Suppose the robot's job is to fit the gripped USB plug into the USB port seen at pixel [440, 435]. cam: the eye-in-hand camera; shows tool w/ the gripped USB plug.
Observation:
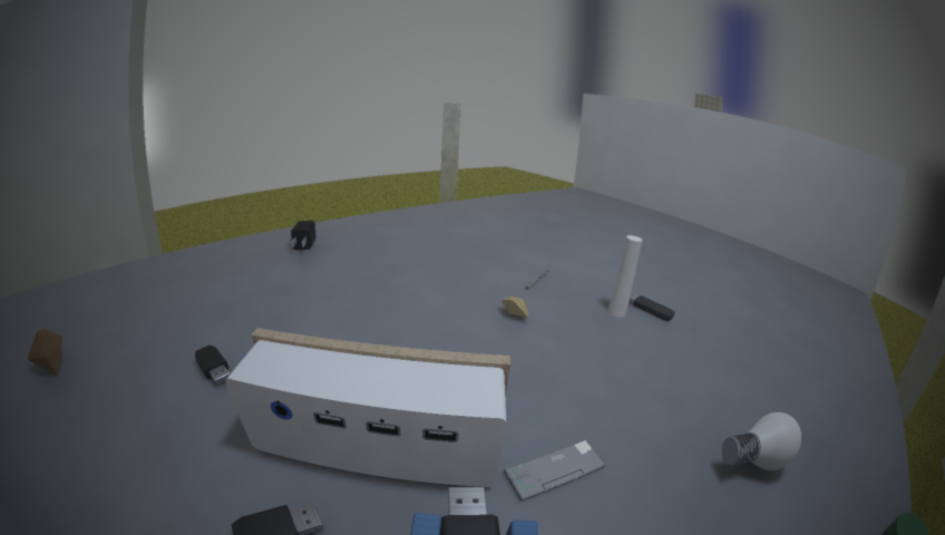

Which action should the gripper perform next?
Tilt the gripped USB plug's rear end 6.6° to the left, pivoting on its tip. Move the gripped USB plug 11.4 mm to the left and 7.5 mm away from the viewer. Then slide it straight in.
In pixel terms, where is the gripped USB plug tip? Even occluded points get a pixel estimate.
(465, 490)
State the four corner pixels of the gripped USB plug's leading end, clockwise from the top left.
(448, 487), (484, 486), (482, 493), (447, 493)
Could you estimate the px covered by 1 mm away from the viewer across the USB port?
1.5
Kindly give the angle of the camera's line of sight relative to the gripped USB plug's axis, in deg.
60.0
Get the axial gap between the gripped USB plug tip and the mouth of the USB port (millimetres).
30.6
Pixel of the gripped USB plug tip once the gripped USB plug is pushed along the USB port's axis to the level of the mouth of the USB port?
(469, 426)
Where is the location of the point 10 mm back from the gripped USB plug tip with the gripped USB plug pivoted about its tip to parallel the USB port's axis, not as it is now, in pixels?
(464, 514)
